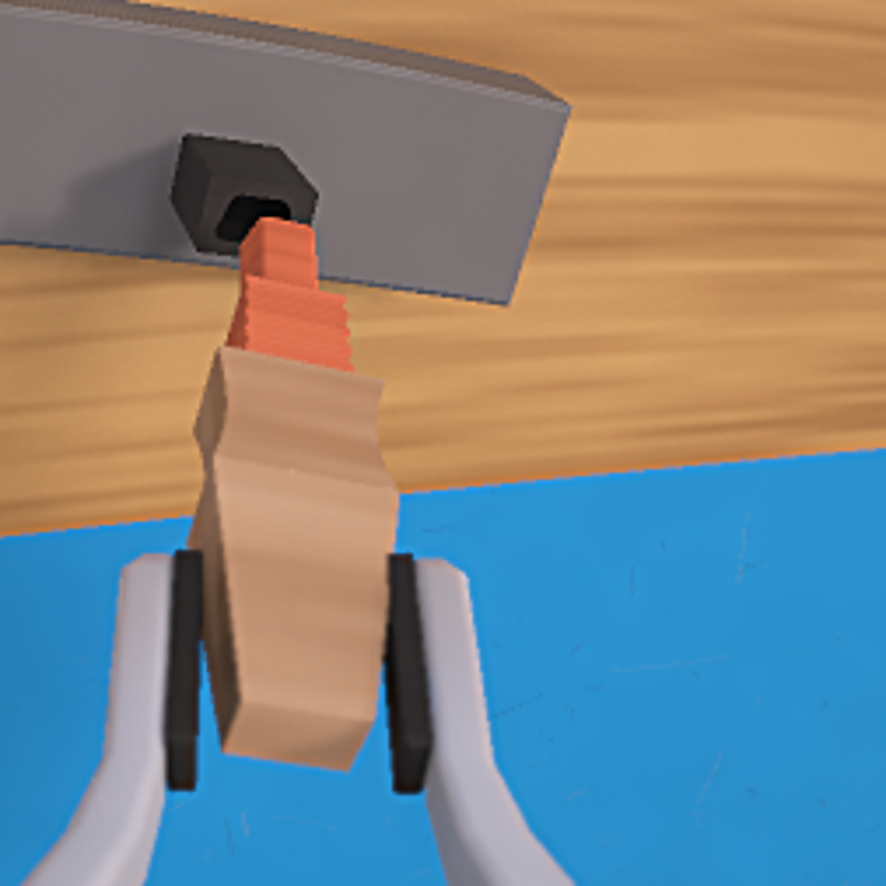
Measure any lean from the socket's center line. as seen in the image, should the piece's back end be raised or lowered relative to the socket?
it should be raised.

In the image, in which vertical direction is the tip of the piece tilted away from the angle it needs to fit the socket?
Up

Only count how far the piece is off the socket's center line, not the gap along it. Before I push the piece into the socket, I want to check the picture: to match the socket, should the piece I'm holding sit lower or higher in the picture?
lower

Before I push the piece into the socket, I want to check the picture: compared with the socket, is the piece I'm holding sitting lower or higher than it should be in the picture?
higher

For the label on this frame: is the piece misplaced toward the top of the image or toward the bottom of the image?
Top

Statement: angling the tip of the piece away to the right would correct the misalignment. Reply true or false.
false

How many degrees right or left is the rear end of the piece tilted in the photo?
12.7° left.
